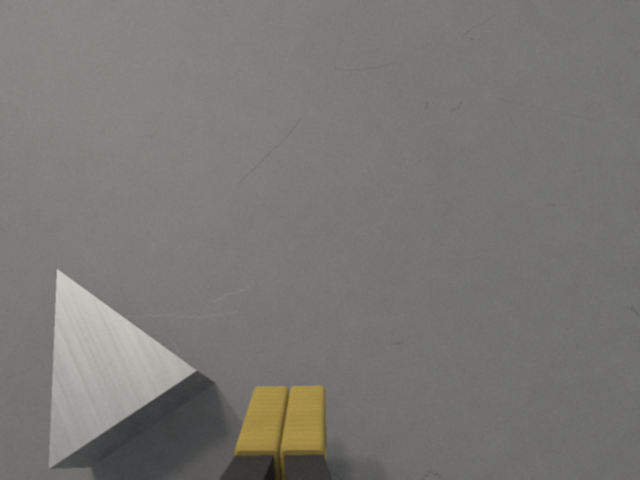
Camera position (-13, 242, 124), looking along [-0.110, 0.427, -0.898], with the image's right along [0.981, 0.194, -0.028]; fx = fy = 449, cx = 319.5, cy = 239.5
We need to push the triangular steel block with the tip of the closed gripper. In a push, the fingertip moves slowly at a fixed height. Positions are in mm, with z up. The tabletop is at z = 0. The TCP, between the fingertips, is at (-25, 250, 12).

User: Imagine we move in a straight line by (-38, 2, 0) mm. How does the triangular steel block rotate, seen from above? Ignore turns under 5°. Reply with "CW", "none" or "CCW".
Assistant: CCW

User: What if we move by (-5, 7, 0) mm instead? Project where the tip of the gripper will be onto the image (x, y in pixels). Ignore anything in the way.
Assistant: (276, 374)

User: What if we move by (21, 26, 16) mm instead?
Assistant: (402, 299)

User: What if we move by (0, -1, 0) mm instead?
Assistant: (289, 415)

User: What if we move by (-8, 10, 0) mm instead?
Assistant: (269, 360)
